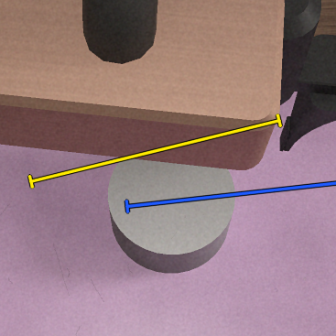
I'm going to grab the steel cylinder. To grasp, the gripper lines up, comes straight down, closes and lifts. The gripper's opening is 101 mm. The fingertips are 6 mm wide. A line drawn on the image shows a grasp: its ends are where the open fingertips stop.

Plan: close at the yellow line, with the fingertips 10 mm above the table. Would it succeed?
No
